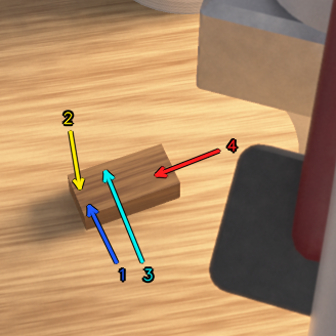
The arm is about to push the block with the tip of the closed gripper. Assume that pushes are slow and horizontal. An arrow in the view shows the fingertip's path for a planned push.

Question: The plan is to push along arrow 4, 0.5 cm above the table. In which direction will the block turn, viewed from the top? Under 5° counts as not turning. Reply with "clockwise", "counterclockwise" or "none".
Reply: none
